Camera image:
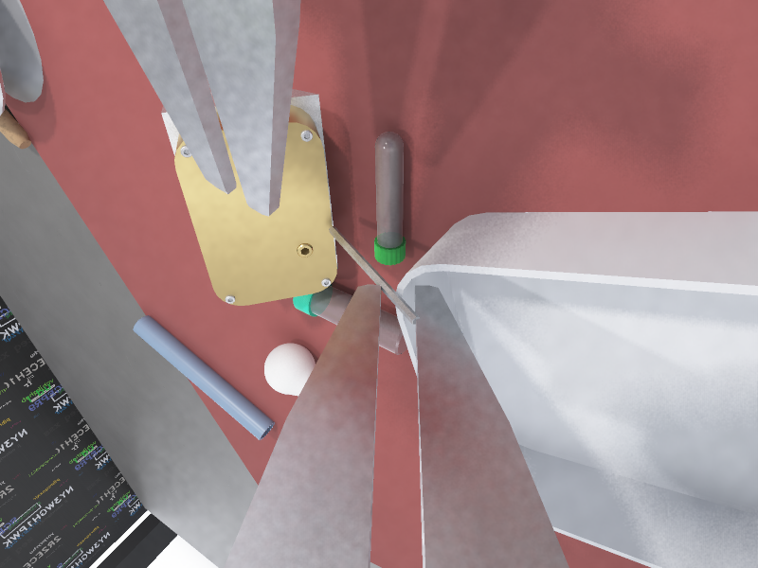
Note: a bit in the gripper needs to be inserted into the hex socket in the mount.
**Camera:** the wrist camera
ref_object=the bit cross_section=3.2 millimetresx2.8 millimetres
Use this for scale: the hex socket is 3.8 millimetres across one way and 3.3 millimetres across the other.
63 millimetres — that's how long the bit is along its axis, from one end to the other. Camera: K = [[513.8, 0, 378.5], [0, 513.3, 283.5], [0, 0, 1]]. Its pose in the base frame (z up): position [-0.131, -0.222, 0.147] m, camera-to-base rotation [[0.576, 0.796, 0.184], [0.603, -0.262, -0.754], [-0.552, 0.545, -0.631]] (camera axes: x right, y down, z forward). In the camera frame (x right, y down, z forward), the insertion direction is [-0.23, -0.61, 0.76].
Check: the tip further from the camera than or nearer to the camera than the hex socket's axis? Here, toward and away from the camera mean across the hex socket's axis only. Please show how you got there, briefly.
Tip at (332, 229), hex socket at (305, 251)
Gap along the axis ≈ 1.5 mm
Pushed straight in, it lands at (331, 227)
Its miss has a component of 17.0 px nearer to the camera
Scale that way ≈ 2.05 px/mm
Offset = 17.0 / 2.05 = 8.3 mm
So: nearer
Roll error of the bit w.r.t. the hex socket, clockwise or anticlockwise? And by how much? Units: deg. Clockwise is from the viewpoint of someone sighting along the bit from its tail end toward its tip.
Unclear from this view: probably between 30° clockwise and 7° anticlockwise. A closer look or another angle would help.
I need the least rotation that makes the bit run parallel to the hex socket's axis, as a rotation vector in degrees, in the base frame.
[12, -10, 0]
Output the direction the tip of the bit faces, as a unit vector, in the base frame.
[-0.58, -0.68, -0.46]
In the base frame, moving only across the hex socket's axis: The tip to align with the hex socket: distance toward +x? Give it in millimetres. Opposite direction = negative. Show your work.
Move to the right ≈ -12.7 mm, along [0.37, 0.58, -0.73]
Move further from the camera ≈ 8.3 mm, along [0.79, -0.60, -0.07]
x: -12.7 × 0.37 + 8.3 × 0.79 = 1.9 mm
So: 1.9
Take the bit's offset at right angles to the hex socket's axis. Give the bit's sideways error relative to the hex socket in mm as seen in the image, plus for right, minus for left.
+12.7 mm
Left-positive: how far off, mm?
-12.7 mm
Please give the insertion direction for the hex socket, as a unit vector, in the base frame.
[-0.48, -0.55, -0.68]
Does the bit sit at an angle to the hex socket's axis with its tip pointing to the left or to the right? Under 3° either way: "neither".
left
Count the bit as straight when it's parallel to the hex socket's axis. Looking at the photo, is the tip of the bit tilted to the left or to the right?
To the left.
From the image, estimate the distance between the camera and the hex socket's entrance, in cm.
21.3 cm
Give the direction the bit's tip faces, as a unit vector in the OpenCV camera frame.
[-0.48, -0.53, 0.69]
